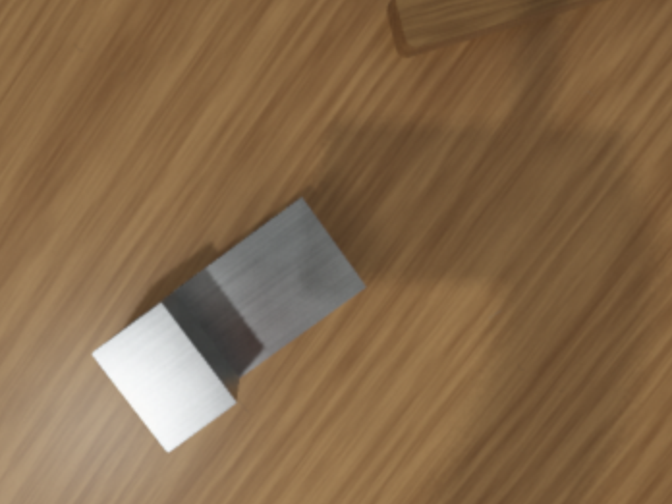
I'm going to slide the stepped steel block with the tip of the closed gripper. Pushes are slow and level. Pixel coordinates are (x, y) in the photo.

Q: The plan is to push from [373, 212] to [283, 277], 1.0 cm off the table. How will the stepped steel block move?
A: It slides along with almost no turn.
